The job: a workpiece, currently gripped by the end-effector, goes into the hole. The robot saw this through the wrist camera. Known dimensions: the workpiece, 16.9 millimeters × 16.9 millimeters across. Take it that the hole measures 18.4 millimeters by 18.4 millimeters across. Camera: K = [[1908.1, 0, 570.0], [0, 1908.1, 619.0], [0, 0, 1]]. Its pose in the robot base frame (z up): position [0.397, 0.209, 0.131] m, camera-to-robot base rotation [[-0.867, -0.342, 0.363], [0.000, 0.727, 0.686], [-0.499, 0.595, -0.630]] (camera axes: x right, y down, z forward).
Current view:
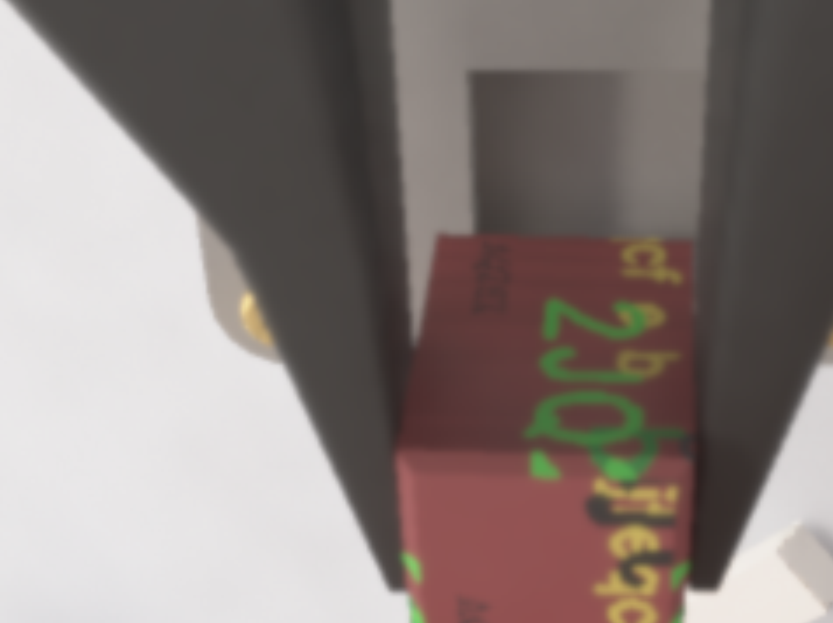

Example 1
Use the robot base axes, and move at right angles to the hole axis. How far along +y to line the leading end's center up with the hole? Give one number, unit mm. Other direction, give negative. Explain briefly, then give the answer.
Move right ≈ 2.5 mm, along [-0.87, -0.01, -0.50]
Move farther from the camera ≈ -4.9 mm, along [-0.01, 1.00, -0.01]
y: 2.5 × -0.01 + -4.9 × 1.0 = -4.9 mm
So: -4.9
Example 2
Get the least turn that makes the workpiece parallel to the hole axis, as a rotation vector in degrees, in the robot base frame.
[0, -3, 0]
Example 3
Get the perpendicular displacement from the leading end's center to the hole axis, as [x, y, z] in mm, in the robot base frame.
[-2.1, -4.9, -1.2]
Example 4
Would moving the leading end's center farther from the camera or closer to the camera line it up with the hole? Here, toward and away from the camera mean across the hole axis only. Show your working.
Leading end at [565, 335], hole at [600, 189]
Gap along the axis ≈ 11.0 mm
Pushed straight in, it lands at [565, 249]
Its miss has a component of 59.0 px farther from the camera
Scale that way ≈ 12.08 px/mm
Offset = 59.0 / 12.08 = 4.9 mm
So: Closer
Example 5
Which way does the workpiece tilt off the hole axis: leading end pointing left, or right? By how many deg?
Right, 3 degrees
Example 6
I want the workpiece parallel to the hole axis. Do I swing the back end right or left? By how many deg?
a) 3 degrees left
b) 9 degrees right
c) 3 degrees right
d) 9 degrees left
c
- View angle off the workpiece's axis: 34 degrees
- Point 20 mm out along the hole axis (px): [603, 353]
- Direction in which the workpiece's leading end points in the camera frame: [0.05, -0.68, 0.73]
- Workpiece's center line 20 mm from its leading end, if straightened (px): [565, 525]
